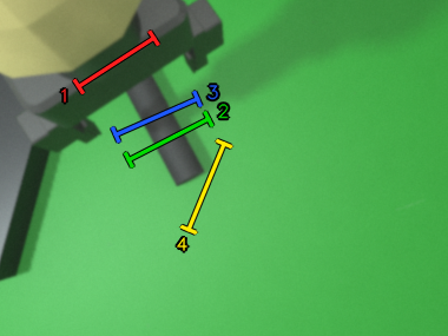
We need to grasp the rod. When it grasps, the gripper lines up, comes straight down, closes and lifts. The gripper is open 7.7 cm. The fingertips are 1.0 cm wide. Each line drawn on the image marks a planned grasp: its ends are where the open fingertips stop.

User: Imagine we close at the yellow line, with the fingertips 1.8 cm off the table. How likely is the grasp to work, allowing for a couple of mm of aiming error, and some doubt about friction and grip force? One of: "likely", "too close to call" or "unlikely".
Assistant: unlikely
